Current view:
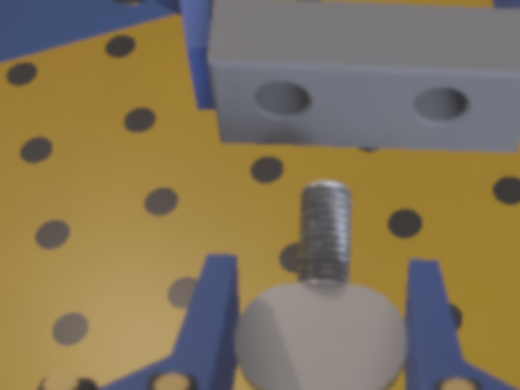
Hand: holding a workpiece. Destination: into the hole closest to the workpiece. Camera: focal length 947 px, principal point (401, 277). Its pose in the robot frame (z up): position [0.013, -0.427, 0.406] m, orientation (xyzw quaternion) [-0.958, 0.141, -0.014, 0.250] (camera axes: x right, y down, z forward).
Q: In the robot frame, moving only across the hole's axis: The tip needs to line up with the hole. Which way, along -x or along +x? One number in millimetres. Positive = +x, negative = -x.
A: -9.5
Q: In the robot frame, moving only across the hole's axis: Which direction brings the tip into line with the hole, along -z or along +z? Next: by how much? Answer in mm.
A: 1.8 mm -z
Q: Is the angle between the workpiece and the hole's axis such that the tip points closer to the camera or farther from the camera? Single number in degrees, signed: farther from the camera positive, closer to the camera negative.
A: -5.9
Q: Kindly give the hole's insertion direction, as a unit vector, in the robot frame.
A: [0.27, 0.96, 0.00]
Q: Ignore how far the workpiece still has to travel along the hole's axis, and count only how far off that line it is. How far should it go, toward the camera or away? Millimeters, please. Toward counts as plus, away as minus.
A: -3.4 mm
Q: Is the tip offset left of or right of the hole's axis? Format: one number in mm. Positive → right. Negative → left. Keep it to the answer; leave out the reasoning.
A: 9.4
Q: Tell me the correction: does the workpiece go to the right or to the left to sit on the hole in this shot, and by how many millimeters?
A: To the left, 9.4 millimeters
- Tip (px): (326, 192)
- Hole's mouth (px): (282, 101)
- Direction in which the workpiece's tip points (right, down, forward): [0.00, -0.92, 0.40]
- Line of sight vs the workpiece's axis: 61.6°
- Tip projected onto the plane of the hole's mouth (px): (329, 93)
